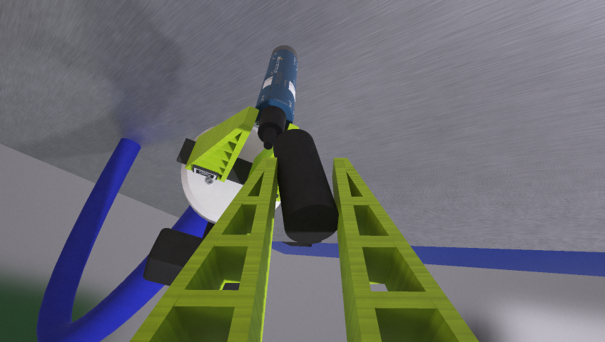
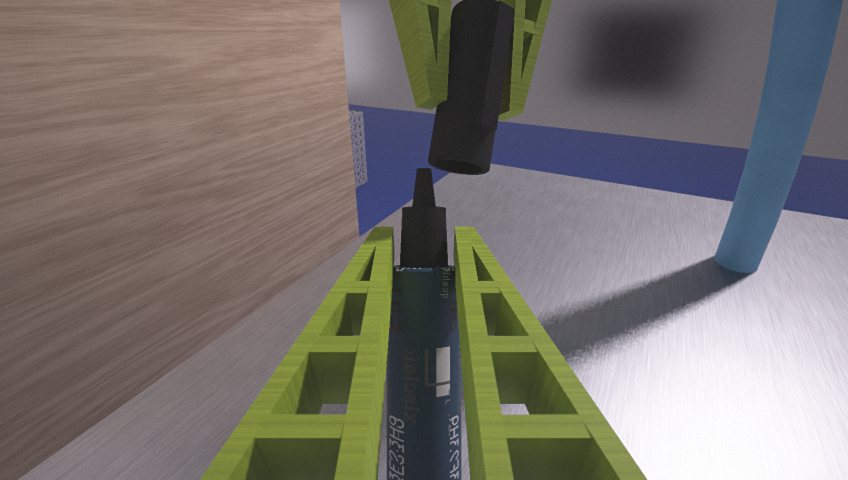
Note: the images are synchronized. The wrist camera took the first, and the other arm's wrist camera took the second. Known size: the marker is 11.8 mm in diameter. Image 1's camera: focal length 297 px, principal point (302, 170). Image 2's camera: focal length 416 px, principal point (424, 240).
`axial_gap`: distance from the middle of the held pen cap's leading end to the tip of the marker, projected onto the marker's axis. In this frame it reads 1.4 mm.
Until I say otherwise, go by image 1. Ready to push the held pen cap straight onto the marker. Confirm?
Not yet. Tilt the held pen cap's tail end 10° left, pivoting on its leading end. Shift the held pen cap 10 mm left and 2 mm to the far side. Then slide it straight on.
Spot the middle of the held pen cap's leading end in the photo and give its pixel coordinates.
(293, 146)
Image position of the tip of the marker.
(268, 145)
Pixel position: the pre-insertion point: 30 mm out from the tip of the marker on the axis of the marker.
(258, 197)
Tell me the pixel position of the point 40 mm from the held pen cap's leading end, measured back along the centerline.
(312, 224)
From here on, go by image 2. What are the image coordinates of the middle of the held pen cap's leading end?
(458, 167)
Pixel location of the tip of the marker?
(423, 169)
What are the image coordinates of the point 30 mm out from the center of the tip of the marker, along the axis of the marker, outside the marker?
(423, 46)
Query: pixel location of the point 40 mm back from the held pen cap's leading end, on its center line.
(481, 17)
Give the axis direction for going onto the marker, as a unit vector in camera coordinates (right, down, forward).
[0.00, 1.00, -0.01]
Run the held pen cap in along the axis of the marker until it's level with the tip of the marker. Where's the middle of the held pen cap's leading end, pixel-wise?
(458, 172)
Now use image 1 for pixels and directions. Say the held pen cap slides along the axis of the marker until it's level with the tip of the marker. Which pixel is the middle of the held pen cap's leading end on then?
(293, 144)
